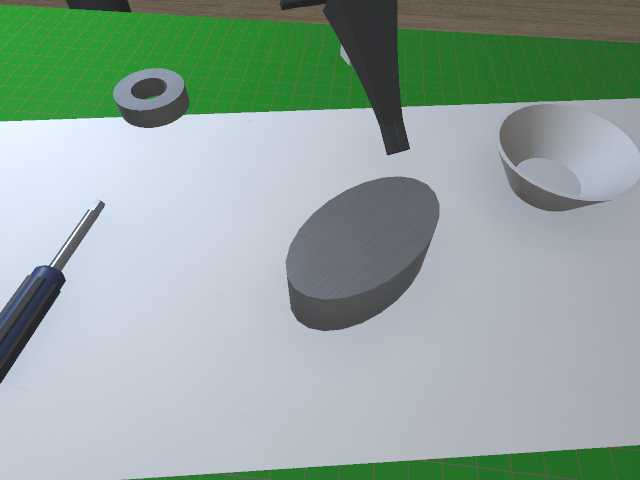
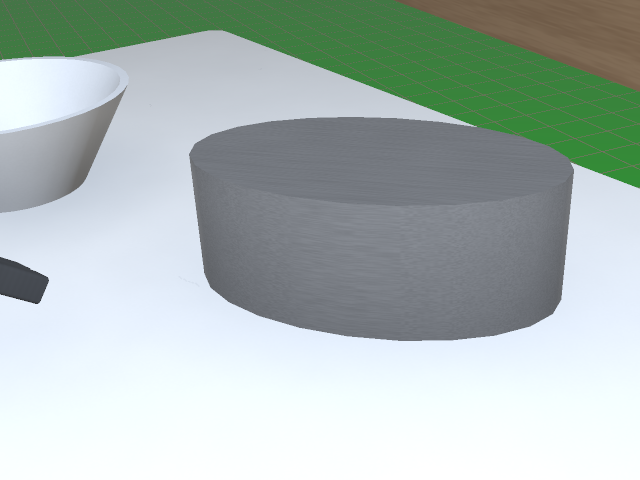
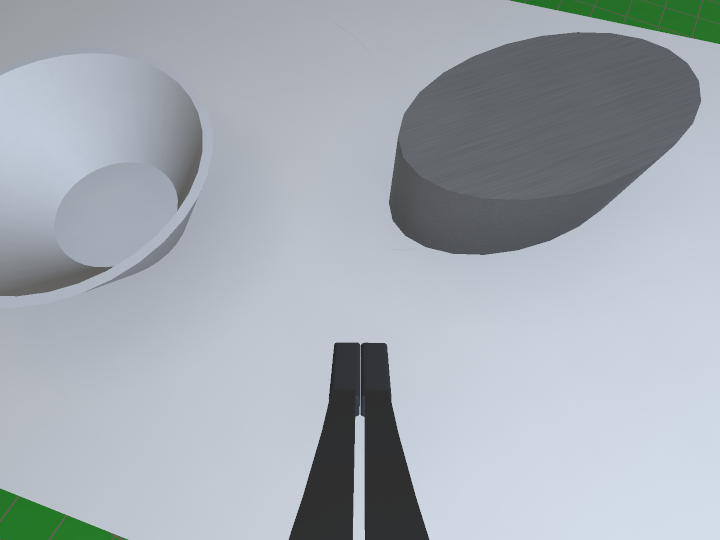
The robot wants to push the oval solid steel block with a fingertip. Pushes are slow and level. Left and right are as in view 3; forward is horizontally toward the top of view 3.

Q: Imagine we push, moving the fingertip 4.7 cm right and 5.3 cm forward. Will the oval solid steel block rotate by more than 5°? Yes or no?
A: No
